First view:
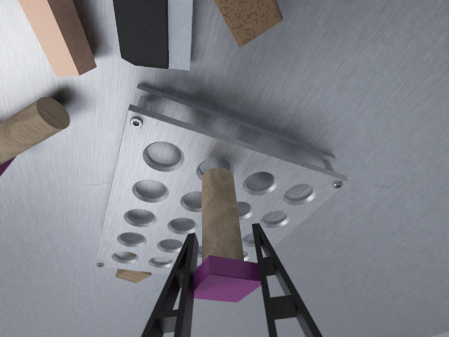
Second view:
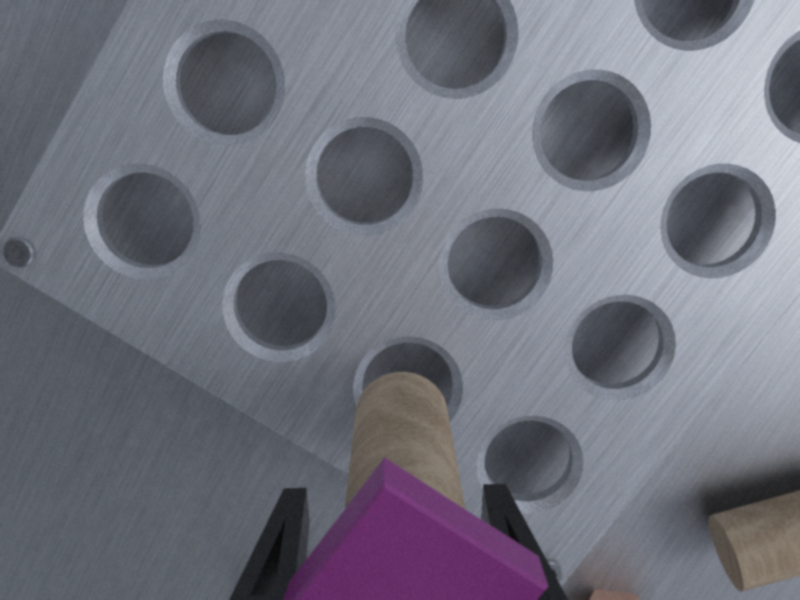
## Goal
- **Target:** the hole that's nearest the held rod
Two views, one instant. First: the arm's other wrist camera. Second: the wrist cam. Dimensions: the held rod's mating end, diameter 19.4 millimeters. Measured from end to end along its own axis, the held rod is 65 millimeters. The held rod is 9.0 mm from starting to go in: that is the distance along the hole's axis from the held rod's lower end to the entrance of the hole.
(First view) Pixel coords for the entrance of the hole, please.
(215, 171)

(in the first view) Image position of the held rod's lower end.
(217, 178)

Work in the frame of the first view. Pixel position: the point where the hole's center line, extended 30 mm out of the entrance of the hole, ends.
(217, 210)

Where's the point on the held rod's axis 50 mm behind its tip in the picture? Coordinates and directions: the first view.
(222, 257)

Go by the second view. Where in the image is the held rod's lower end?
(401, 415)

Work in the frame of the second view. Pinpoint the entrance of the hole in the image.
(408, 389)

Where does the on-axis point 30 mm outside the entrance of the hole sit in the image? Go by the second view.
(412, 447)

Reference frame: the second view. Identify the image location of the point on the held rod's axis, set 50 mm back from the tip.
(406, 547)

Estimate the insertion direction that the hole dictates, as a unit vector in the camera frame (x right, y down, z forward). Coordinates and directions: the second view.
[-0.01, -0.25, 0.97]

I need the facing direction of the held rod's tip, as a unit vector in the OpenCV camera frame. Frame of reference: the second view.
[-0.01, -0.25, 0.97]

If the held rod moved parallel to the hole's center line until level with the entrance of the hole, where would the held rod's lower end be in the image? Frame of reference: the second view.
(400, 399)

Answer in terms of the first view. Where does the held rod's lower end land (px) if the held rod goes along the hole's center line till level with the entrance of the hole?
(217, 168)

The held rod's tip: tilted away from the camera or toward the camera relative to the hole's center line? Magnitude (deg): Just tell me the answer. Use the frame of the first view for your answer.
away, 0.1°

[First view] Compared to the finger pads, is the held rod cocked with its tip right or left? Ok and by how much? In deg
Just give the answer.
left, 0.2°

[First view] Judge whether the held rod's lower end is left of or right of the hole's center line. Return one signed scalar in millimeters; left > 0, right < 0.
-1.3

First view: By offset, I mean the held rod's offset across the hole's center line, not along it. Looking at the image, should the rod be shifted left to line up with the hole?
Yes

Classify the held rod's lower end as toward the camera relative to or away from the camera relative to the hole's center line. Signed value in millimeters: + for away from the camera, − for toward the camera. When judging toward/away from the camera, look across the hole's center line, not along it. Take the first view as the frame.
-2.7

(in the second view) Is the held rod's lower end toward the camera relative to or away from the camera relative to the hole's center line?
away
